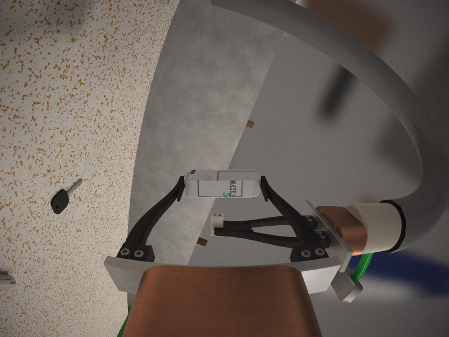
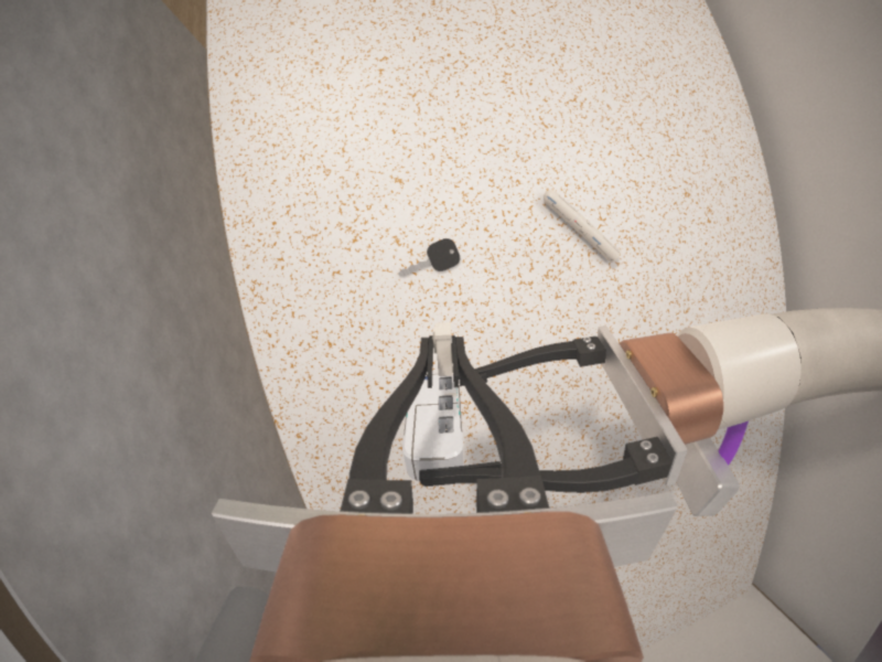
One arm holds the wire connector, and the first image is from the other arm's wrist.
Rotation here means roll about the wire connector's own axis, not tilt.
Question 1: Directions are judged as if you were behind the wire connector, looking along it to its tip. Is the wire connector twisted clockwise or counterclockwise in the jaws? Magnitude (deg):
0°
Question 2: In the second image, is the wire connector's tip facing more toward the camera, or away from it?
Away
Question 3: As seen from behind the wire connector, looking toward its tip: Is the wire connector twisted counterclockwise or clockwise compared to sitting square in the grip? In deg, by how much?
0°
